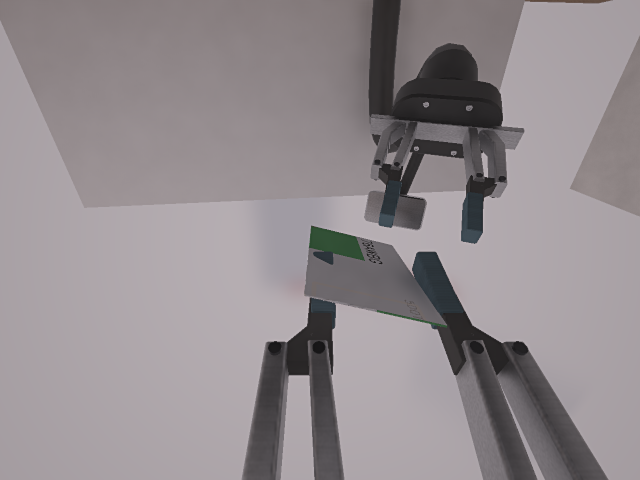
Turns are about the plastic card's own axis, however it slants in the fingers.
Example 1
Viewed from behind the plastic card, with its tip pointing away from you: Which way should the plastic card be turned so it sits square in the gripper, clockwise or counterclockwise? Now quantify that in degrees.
Counterclockwise, 14°

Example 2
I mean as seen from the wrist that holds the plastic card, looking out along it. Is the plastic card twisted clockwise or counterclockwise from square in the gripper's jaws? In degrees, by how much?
Clockwise, 14°

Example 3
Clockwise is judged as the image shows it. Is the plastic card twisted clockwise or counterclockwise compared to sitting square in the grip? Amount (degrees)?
Clockwise, 14°

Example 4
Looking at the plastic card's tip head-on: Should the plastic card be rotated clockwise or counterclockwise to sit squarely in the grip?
Clockwise
